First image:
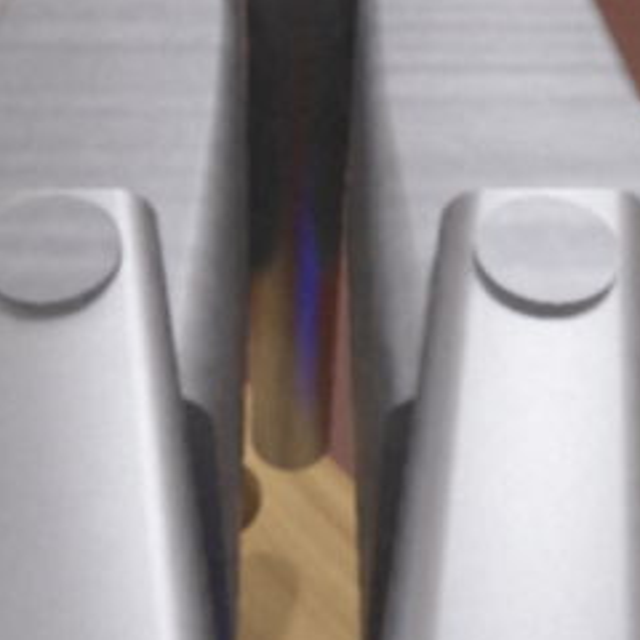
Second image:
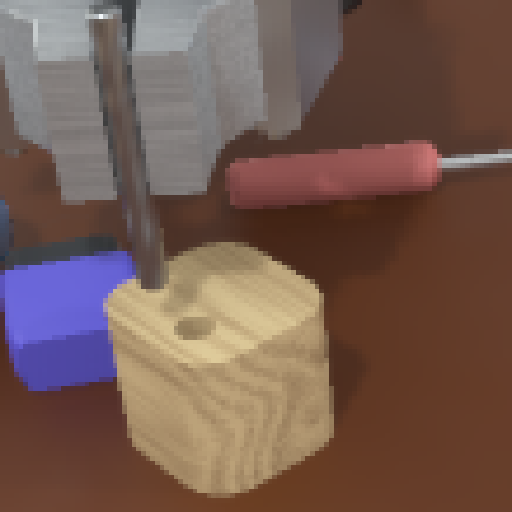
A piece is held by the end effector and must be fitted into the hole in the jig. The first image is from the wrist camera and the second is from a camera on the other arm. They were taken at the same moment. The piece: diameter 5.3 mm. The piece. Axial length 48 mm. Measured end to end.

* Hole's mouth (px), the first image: [211, 497]
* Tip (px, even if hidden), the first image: [290, 442]
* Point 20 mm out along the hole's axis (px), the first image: [196, 322]
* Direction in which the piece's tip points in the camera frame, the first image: [-0.02, 0.70, 0.72]
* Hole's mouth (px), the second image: [195, 327]
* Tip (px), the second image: [154, 284]
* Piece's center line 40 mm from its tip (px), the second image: [112, 60]
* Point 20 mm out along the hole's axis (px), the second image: [179, 224]
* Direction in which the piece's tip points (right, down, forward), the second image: [0.07, 0.71, 0.70]
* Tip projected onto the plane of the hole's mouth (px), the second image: [161, 326]
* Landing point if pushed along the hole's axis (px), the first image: [291, 509]
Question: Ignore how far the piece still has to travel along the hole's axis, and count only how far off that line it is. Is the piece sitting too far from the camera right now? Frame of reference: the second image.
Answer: Yes
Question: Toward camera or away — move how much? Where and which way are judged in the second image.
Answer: 2 mm toward the camera.
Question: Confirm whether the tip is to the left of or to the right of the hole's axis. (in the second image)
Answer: Left
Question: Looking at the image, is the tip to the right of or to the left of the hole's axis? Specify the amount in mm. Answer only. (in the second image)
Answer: Left, 6 mm
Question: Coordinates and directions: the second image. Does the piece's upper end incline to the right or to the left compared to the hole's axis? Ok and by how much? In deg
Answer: Left, 1°
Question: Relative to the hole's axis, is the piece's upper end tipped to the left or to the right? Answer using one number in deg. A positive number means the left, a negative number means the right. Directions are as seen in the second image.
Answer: 1
